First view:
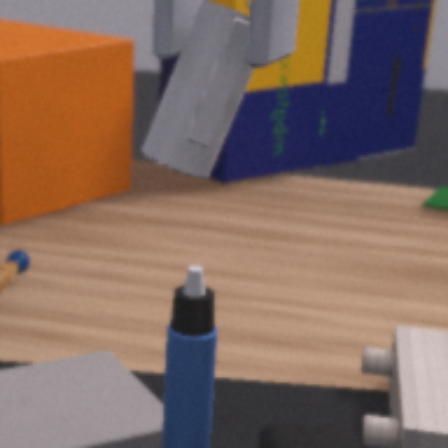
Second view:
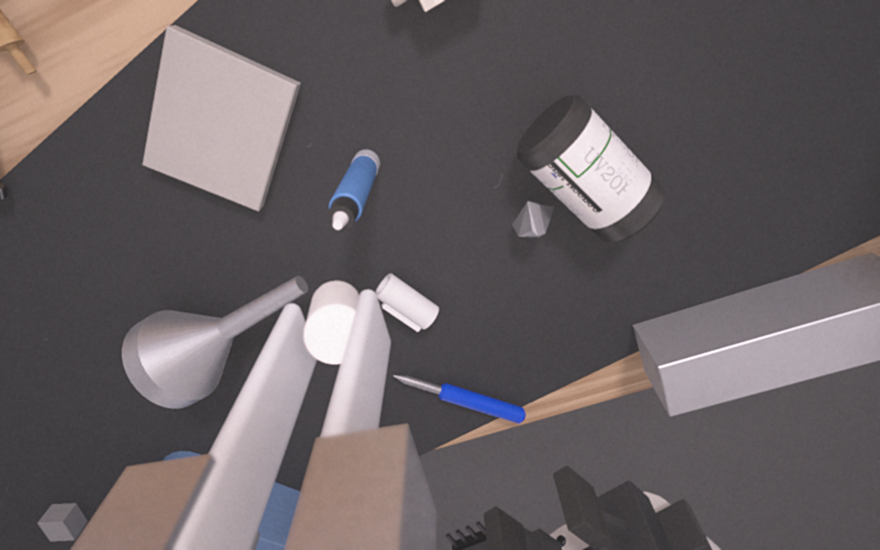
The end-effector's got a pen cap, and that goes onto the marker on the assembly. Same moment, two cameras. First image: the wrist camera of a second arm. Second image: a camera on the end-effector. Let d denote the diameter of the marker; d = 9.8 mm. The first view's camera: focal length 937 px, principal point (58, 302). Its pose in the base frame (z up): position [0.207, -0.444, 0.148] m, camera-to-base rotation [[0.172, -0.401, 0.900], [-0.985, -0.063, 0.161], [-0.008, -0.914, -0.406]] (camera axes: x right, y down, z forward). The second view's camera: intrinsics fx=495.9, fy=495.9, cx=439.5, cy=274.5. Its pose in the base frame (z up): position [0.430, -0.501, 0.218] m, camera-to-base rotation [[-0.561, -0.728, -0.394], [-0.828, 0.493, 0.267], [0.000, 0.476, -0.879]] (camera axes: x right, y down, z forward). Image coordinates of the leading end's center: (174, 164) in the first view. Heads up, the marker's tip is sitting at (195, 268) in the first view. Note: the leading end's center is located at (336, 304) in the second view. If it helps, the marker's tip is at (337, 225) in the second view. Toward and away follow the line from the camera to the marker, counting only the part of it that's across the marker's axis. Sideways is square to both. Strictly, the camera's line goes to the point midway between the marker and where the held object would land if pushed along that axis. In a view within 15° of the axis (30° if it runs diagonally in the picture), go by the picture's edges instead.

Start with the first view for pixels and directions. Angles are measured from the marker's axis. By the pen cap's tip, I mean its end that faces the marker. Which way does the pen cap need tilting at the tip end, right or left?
Right

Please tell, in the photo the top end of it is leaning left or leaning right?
right

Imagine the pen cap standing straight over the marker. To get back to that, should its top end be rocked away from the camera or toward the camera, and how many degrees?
Toward the camera, 8 degrees.

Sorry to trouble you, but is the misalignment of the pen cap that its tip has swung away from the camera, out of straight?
No

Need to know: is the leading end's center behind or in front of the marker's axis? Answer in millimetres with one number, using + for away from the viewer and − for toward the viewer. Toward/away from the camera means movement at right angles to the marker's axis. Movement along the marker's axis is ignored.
-12.6
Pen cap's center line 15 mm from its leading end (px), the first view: (205, 90)
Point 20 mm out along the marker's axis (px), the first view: (200, 178)
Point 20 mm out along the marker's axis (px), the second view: (324, 252)
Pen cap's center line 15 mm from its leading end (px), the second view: (336, 318)
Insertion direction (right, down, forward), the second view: [0.00, -0.48, 0.88]
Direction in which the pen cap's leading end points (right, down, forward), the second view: [-0.20, -0.17, 0.97]
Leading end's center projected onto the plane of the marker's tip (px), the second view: (351, 262)
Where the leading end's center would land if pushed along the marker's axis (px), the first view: (169, 290)

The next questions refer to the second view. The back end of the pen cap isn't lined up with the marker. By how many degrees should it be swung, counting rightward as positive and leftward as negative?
-3°
